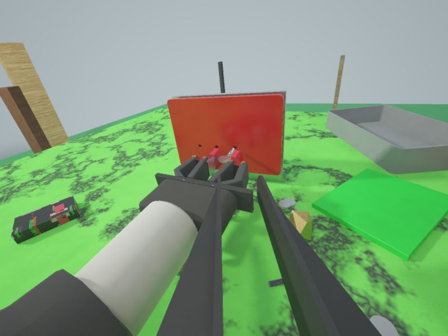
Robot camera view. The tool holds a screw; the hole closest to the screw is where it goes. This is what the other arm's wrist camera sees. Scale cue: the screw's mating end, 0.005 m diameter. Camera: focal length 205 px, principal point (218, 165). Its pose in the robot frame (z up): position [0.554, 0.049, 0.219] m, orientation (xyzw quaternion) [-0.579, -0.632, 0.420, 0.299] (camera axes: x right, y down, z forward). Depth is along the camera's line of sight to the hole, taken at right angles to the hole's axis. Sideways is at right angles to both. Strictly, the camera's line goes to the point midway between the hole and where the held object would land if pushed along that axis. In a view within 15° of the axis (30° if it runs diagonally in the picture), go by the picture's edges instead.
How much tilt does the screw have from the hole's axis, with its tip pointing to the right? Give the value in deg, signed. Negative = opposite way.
0

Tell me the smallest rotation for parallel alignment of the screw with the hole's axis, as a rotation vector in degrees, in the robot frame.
[0, 0, 0]

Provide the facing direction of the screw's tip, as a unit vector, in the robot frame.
[-0.97, 0.22, 0.00]

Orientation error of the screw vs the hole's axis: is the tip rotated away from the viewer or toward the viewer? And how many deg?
0°
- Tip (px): (233, 149)
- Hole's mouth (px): (234, 148)
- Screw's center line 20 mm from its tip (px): (228, 155)
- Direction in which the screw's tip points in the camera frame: [0.37, -0.47, 0.80]
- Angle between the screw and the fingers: 5°

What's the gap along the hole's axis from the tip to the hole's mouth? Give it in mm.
Hard to tell from this far: probably 0 to 22 mm. A closer look would help.
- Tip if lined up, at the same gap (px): (233, 149)
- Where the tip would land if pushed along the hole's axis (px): (234, 148)
